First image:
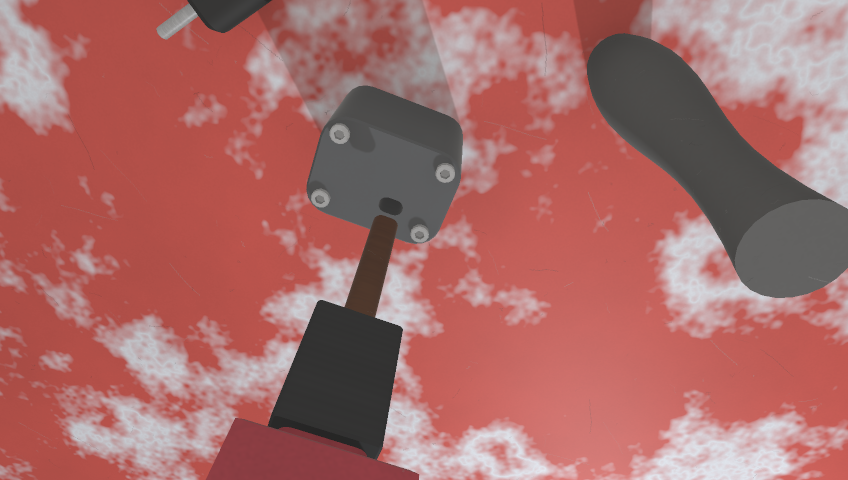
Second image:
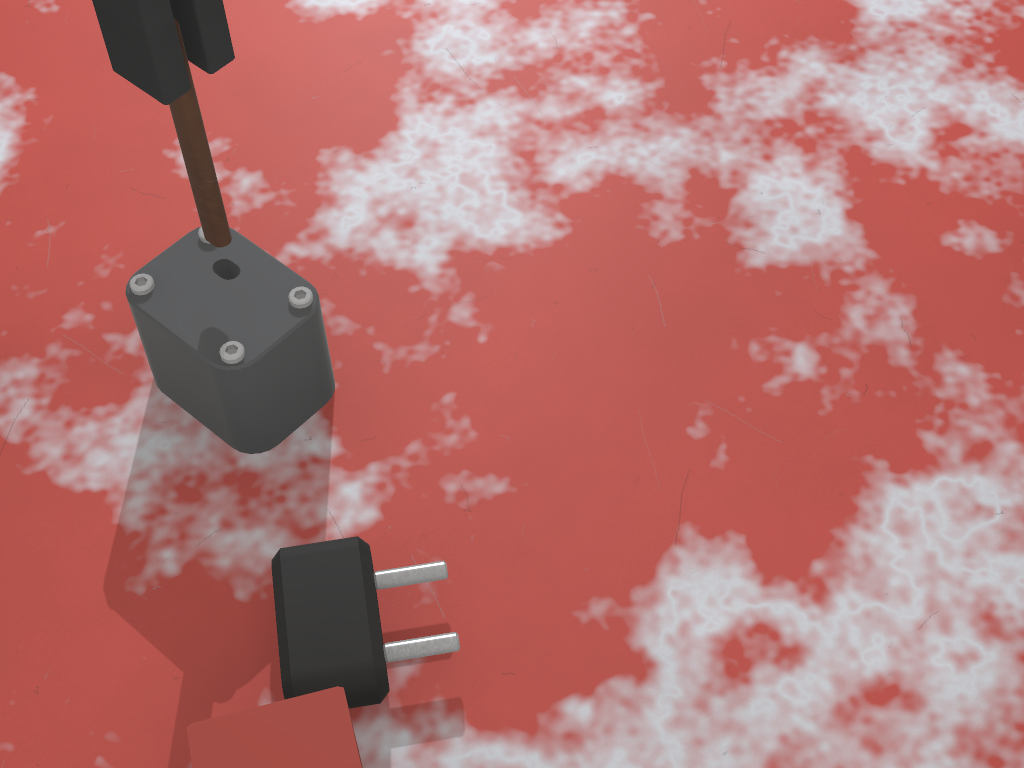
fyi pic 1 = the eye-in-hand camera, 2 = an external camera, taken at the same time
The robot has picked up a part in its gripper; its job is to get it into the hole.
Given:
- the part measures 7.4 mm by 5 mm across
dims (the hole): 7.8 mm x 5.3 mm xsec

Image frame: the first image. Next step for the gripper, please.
It's lined up and straight, so push it straight in.
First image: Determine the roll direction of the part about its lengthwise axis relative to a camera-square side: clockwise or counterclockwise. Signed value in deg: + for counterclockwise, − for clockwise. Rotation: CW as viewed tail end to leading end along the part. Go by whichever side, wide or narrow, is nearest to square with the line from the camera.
-4
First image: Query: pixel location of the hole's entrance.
(390, 206)
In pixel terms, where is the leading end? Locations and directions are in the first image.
(385, 224)
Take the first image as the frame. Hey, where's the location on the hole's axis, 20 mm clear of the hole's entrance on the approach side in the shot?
(381, 238)
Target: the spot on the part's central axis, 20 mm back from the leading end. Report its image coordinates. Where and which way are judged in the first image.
(374, 260)
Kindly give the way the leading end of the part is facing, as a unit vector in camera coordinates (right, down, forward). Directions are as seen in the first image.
[0.08, -0.50, 0.86]
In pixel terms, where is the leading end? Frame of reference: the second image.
(218, 237)
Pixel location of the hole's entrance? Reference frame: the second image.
(226, 269)
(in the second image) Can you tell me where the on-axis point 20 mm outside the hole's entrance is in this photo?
(212, 213)
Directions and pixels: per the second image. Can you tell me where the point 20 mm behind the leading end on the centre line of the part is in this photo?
(202, 178)
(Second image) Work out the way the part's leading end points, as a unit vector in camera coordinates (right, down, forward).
[0.02, 0.61, 0.80]
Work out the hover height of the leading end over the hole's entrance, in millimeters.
11.7
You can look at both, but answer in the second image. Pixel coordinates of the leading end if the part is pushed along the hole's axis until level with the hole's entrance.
(226, 269)
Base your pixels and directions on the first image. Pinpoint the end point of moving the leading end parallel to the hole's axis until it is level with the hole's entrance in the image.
(390, 206)
